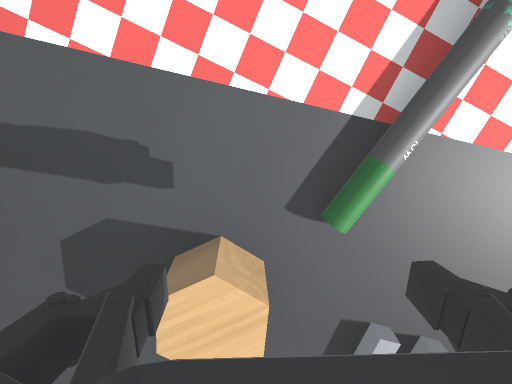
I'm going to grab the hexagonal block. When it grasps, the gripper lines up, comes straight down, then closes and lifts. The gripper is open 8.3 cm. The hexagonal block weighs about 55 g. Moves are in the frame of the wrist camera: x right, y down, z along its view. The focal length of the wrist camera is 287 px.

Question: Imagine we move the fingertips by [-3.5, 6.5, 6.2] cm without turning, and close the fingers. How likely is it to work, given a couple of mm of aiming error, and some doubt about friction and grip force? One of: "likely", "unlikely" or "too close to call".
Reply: unlikely
